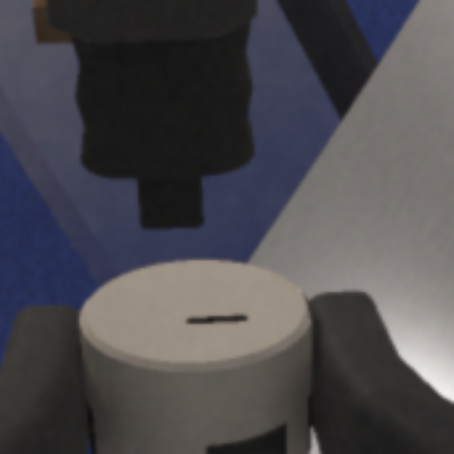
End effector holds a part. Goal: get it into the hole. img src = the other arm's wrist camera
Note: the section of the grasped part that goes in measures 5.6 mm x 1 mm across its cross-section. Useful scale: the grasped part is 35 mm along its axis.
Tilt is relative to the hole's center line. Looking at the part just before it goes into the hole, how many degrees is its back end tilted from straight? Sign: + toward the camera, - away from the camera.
+7°

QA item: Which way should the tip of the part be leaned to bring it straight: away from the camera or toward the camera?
The tip should be leaned 7° toward the camera.

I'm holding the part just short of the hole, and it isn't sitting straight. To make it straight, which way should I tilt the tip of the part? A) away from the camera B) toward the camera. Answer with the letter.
B

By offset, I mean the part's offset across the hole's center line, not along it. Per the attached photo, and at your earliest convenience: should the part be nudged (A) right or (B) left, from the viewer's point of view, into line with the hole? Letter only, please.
A

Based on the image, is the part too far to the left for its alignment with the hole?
Yes

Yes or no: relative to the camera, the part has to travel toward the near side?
No
